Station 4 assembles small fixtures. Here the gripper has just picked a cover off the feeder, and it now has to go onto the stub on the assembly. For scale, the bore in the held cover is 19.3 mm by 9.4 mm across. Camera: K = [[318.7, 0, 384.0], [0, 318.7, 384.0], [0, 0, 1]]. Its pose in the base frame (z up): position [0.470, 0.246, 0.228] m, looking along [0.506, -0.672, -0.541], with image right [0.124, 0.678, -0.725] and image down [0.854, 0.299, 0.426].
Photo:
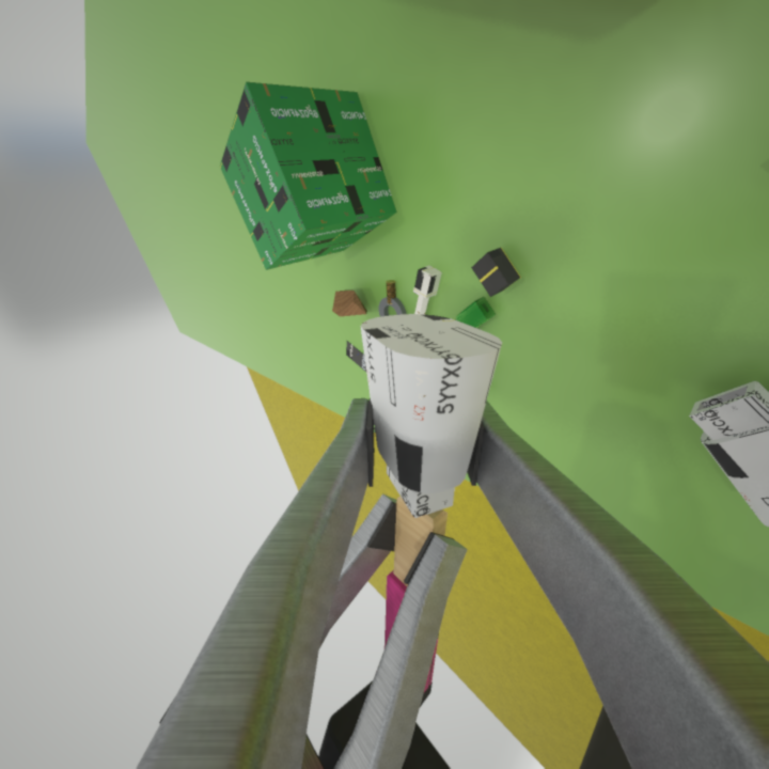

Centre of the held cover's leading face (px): (417, 488)
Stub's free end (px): (422, 502)
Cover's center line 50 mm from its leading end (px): (423, 366)
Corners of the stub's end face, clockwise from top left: (401, 495), (412, 488), (443, 510), (432, 519)
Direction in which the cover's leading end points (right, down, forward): [0.01, 0.91, 0.42]

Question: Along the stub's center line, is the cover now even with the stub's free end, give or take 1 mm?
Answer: No
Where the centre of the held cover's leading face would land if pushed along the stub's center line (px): (416, 507)

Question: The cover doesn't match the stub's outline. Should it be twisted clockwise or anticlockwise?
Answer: anticlockwise

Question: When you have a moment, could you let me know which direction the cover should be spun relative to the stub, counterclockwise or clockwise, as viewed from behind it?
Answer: Counterclockwise

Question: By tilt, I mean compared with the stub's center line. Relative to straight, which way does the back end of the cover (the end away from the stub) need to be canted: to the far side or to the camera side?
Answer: Far side

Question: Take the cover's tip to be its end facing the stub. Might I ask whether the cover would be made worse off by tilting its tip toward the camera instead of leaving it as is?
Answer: No

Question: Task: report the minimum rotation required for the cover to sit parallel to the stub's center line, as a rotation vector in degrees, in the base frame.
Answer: [0, -3, 0]

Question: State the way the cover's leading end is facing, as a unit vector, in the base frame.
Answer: [0.99, 0.00, 0.15]

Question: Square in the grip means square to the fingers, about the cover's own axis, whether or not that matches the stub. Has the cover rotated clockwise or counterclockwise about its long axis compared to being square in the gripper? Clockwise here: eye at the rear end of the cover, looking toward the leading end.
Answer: Counterclockwise

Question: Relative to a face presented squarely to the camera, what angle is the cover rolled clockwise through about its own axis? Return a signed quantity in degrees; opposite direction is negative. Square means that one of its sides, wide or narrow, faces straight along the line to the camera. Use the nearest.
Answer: -29.1

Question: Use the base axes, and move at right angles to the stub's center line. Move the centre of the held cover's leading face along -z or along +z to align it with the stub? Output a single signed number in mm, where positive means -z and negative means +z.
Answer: 3.4

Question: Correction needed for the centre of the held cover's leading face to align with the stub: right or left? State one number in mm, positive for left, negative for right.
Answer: -2.1

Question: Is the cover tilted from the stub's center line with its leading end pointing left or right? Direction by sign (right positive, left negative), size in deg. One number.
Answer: 1.4

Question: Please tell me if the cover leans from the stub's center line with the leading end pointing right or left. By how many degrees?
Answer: Right, 1.4°

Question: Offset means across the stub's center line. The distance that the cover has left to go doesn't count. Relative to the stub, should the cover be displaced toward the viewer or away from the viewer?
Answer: Away from the viewer

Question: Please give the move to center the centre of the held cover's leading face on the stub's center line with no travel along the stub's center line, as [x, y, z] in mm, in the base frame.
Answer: [0.7, 0.0, -3.4]
